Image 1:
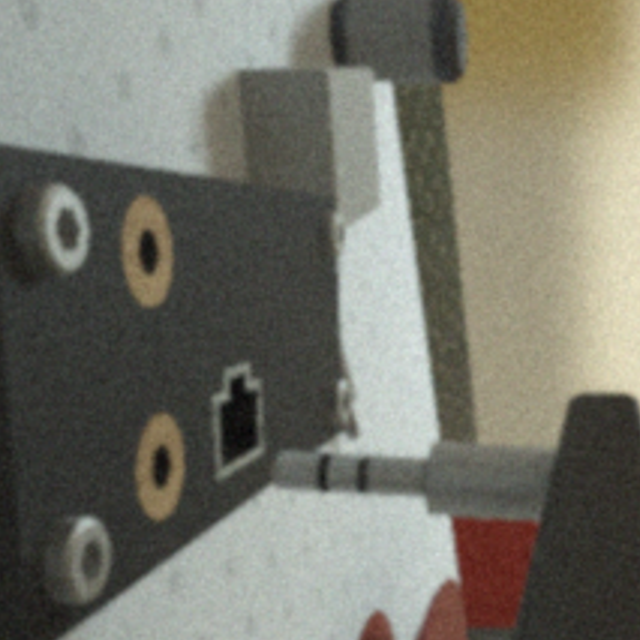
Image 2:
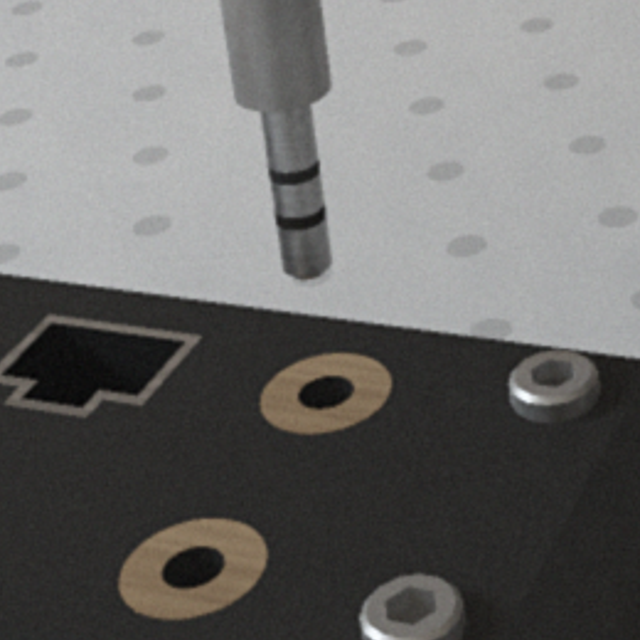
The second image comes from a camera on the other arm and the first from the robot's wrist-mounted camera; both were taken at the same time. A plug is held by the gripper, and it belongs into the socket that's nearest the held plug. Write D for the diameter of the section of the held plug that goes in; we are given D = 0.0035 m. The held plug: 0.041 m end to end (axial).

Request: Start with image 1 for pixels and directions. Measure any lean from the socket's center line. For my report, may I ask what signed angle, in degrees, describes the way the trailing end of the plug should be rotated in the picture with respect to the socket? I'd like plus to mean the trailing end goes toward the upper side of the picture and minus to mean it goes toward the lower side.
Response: +2°
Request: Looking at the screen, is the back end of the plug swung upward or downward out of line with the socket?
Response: downward
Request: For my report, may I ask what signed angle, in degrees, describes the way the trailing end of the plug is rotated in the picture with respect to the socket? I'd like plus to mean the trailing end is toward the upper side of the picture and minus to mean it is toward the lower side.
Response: -2°
